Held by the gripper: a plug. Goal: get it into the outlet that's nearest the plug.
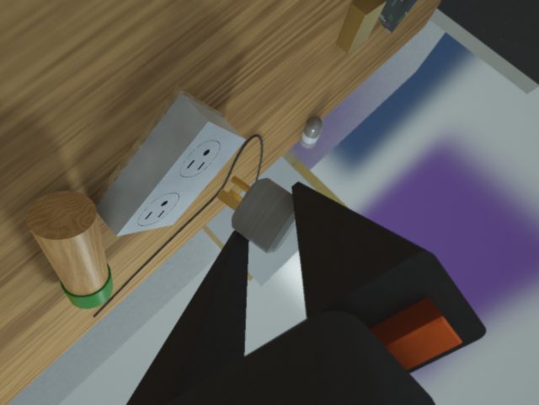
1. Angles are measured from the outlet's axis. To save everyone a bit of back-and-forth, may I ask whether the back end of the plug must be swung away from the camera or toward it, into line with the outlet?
Away
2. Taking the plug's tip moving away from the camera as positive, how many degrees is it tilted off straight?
3°
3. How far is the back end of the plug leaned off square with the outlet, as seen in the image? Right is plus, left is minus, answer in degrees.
10°
